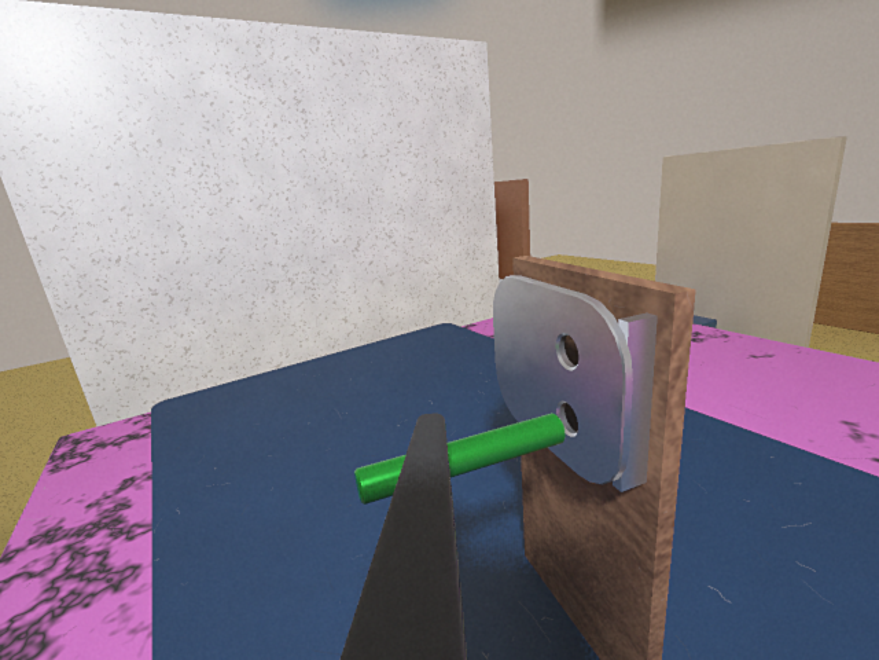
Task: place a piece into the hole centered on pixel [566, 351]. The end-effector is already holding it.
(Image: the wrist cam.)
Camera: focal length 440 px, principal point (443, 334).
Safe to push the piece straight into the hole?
Not yet. Move the piece 17 mm up in the image and 2 mm away from the camera. Then slide it straight in.

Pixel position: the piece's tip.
(557, 427)

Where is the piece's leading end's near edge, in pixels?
(564, 427)

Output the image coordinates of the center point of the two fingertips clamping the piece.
(435, 455)

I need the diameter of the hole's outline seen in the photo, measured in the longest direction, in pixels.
33 px

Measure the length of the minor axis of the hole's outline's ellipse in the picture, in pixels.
18 px

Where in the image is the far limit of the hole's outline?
(558, 355)

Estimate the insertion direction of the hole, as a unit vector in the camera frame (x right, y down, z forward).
[0.93, -0.19, 0.31]

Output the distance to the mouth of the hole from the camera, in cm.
12.0 cm

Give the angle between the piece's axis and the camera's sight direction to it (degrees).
61°

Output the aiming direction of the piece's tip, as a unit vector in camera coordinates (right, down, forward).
[0.93, -0.19, 0.31]

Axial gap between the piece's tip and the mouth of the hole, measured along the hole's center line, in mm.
10 mm

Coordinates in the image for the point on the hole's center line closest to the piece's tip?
(531, 360)

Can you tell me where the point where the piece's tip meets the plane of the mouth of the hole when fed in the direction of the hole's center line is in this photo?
(593, 416)
